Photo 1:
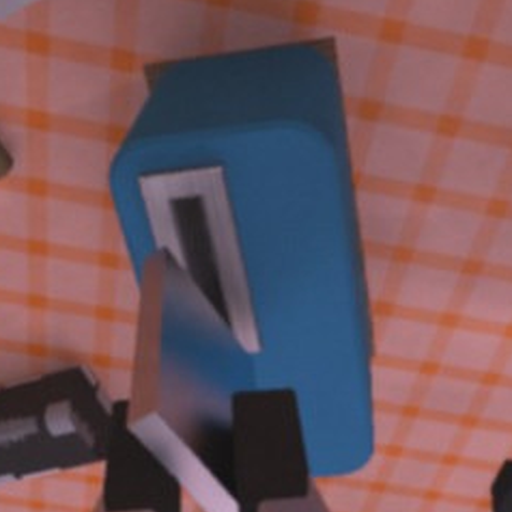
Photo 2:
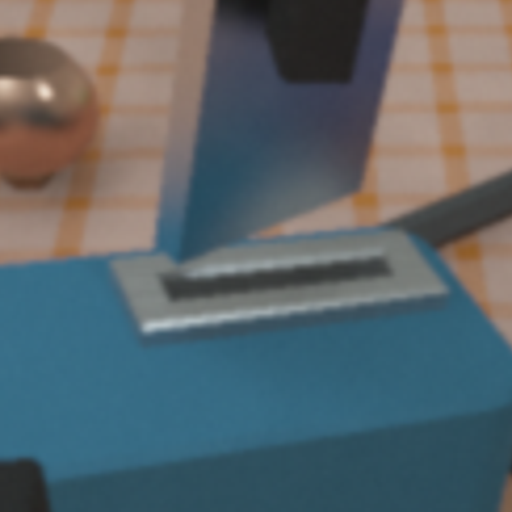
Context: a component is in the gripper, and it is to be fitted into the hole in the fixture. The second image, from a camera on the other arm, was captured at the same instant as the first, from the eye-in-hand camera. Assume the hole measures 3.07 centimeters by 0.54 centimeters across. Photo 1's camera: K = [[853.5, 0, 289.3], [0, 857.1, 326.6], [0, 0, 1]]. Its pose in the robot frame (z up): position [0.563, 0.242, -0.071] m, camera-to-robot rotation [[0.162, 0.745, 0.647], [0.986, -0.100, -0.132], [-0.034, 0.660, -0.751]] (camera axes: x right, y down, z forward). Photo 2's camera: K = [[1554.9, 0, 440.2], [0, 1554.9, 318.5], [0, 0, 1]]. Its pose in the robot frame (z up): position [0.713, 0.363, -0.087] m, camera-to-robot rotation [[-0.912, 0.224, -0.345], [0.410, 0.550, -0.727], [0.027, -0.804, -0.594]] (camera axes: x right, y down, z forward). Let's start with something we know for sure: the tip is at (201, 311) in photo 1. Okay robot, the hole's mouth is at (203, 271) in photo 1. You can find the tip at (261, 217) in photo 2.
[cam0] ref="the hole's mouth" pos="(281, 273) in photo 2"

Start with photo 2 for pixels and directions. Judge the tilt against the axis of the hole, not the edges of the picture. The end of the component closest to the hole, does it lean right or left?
It leans left.
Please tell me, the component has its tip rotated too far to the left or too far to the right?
Too far to the left.
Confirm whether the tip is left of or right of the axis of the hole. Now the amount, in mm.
3 mm left
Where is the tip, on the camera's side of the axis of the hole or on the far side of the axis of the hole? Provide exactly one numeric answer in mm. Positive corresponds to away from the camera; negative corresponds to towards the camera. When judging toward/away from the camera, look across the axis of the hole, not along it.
-1
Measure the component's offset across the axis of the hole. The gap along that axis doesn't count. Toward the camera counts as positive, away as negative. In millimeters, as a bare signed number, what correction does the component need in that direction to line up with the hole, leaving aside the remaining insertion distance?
-1
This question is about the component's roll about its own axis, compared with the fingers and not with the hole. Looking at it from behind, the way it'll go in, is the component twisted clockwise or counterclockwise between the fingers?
counterclockwise
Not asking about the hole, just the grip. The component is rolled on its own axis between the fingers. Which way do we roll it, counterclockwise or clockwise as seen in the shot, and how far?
Clockwise, 30°
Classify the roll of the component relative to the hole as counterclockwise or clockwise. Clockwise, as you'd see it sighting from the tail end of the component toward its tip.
Counterclockwise
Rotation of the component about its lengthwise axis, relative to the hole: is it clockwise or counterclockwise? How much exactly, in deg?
21 deg counterclockwise
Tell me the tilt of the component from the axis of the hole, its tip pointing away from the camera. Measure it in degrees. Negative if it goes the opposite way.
8
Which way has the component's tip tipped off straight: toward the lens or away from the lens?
Away from the lens, by 8°.
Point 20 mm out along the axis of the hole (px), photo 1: (187, 328)
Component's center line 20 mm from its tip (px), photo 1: (202, 371)
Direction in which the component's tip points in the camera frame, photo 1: [-0.10, -0.53, 0.84]
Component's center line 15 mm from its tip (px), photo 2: (279, 120)
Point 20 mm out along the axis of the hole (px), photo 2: (296, 136)
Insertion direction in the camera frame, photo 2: [-0.14, 0.83, 0.54]
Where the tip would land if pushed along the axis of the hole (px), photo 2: (255, 277)
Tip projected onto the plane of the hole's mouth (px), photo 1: (207, 286)
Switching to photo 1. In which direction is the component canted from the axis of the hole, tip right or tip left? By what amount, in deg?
8 deg left
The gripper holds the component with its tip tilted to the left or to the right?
The tip is tilted to the left.
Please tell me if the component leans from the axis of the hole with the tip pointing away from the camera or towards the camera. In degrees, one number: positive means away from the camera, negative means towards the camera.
4
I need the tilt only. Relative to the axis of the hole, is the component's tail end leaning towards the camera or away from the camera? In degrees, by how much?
4 deg towards
